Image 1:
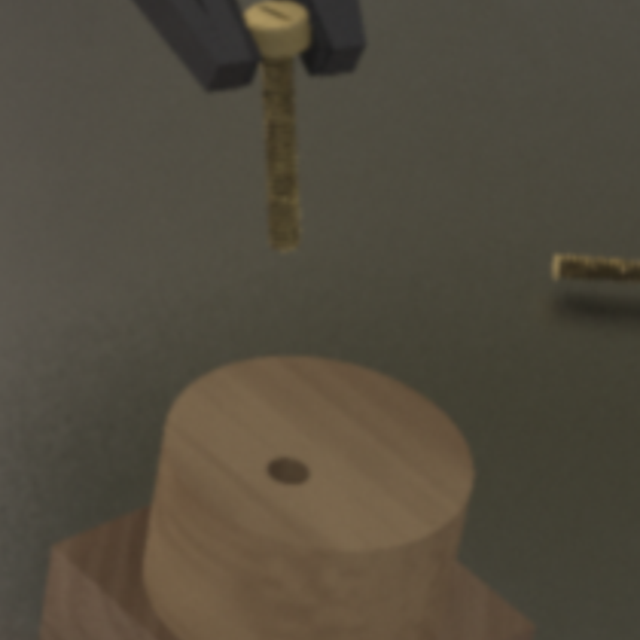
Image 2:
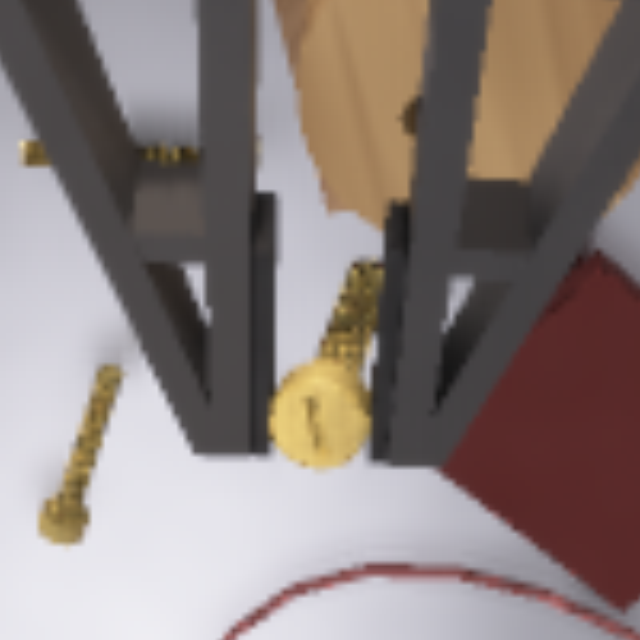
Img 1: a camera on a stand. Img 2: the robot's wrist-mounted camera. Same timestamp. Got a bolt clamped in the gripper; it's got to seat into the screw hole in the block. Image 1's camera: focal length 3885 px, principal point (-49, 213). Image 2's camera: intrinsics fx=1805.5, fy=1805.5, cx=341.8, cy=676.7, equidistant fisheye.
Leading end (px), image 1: (284, 243)
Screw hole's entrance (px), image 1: (288, 471)
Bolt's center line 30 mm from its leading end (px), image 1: (275, 22)
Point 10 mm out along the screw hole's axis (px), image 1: (300, 409)
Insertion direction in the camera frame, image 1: [-0.10, 0.82, 0.57]
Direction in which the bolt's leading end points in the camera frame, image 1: [0.08, 0.87, 0.49]
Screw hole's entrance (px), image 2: (427, 118)
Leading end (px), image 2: (368, 276)
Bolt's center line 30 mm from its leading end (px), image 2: (319, 420)
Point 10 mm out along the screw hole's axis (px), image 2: (429, 160)
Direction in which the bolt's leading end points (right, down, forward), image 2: [0.14, -0.56, 0.82]
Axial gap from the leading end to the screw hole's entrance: 36.0 mm
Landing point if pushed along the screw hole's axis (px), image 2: (371, 108)
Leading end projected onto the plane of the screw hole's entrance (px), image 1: (243, 475)
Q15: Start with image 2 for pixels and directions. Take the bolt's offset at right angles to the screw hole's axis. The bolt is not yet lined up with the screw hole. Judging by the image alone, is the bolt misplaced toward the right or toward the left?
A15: Toward the left
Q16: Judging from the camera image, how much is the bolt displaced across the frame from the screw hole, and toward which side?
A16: 5.9 mm toward the left
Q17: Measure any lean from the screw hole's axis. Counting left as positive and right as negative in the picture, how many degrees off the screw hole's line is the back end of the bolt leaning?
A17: 6°
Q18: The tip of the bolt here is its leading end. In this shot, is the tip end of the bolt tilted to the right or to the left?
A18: It's tilted to the right.
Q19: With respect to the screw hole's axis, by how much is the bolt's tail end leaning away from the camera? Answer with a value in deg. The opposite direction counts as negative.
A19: -9
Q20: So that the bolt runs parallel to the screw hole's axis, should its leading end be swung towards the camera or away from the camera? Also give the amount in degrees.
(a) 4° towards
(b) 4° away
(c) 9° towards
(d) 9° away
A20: c
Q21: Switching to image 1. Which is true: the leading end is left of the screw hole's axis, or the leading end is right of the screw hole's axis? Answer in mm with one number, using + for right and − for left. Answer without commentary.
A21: -5.5
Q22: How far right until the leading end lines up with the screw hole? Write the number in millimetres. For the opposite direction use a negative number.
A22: 5.5
